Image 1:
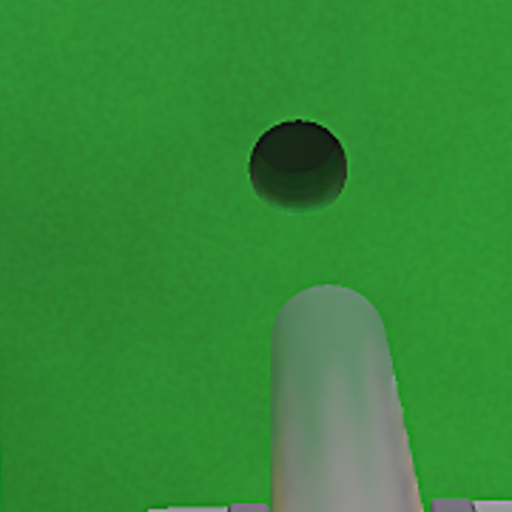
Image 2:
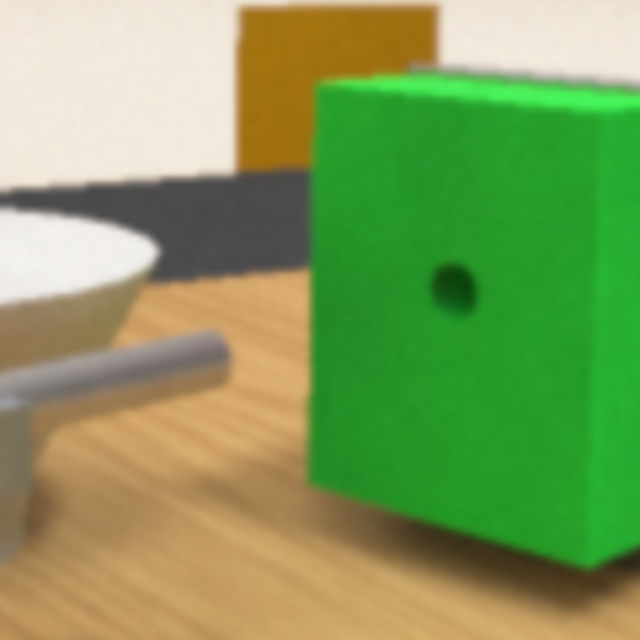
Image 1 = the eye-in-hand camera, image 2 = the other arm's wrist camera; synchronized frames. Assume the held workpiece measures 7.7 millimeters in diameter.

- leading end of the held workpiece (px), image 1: [328, 341]
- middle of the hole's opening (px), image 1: [298, 168]
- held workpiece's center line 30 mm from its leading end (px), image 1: [344, 502]
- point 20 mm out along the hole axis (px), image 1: [301, 214]
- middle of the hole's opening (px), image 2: [453, 291]
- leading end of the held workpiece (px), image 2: [212, 359]
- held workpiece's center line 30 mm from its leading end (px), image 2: [30, 400]
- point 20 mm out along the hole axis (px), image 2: [368, 310]
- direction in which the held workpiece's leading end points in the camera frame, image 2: [0.67, -0.02, 0.75]
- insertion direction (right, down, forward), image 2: [0.67, -0.02, 0.75]
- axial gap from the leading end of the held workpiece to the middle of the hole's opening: 53 mm
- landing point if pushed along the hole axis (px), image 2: [460, 302]
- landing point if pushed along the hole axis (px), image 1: [311, 184]
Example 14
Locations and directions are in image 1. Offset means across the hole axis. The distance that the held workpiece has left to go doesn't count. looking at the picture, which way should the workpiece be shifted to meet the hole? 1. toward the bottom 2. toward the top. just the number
2
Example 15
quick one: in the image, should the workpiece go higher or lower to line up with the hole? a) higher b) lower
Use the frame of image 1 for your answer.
a
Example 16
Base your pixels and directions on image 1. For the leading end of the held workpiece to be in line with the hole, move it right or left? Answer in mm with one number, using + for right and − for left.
-1
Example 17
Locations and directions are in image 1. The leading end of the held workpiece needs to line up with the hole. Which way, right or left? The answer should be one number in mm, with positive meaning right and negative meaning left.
-1
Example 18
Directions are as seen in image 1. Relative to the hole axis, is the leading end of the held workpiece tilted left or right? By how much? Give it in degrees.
0°
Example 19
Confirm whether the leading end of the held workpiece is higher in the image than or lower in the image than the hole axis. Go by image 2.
lower
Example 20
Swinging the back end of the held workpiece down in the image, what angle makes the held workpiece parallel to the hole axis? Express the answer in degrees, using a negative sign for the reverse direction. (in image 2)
0
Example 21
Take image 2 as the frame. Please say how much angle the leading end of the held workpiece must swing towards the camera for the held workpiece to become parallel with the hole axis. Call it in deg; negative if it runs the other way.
0
